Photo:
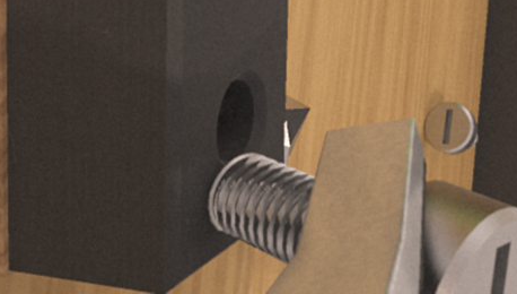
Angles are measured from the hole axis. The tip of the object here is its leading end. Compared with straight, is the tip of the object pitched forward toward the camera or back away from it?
The tip is pitched back away from the camera.
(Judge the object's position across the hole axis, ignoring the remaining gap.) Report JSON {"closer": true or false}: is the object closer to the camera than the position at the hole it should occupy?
{"closer": true}
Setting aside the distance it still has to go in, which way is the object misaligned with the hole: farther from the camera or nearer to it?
Nearer
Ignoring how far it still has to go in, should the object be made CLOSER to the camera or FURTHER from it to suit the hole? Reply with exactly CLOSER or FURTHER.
FURTHER
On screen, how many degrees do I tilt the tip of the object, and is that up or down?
11°, down
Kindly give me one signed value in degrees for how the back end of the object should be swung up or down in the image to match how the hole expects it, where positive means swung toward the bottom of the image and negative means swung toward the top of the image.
-11°
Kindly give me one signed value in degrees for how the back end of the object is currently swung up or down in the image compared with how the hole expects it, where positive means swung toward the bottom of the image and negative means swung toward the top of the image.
+11°
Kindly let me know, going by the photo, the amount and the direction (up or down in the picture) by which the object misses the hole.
Down, 13 mm
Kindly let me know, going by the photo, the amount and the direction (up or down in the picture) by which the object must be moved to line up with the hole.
Up, 13 mm
